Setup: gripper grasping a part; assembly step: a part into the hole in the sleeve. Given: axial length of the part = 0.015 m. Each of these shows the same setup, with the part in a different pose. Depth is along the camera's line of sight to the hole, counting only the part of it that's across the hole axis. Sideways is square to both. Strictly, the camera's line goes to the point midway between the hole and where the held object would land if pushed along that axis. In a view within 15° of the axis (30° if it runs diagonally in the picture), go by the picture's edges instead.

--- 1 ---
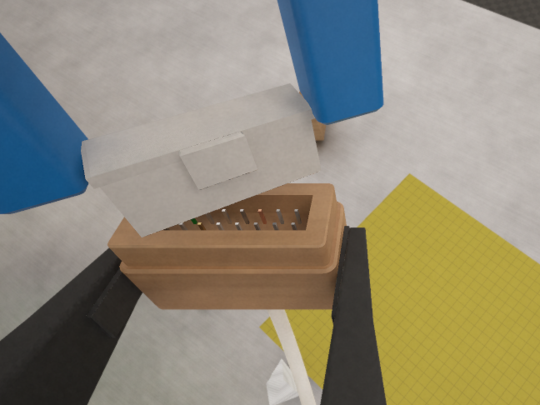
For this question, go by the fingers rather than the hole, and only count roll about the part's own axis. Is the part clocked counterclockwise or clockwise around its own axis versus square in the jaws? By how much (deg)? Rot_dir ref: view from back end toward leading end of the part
7° counterclockwise

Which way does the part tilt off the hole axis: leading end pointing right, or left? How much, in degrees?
0°

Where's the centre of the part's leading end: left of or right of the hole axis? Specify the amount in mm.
3 mm right

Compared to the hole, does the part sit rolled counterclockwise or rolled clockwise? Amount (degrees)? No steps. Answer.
32° counterclockwise

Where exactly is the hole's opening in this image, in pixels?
[227, 212]

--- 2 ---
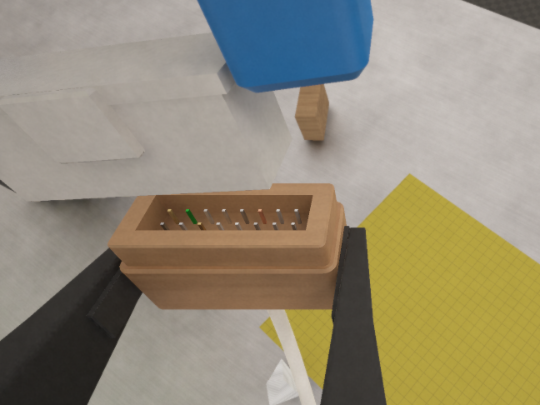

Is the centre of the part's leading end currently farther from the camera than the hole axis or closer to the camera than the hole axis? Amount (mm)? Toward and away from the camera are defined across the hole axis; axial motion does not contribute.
16 mm closer

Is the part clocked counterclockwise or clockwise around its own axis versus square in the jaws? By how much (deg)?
5° clockwise

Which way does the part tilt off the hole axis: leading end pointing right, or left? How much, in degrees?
5° right

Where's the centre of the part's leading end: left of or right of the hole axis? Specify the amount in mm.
6 mm left

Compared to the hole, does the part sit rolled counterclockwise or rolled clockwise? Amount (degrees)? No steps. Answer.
5° clockwise

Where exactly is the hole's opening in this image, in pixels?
[227, 212]

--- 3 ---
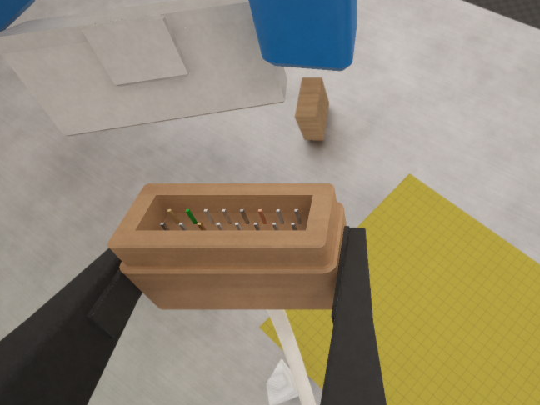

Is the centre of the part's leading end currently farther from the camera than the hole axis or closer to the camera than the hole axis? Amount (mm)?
3 mm farther

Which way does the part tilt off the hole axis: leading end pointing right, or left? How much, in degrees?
0°

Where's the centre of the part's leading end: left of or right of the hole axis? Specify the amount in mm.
2 mm right

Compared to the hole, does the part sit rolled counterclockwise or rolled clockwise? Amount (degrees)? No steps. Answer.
10° counterclockwise

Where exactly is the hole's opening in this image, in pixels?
[227, 212]
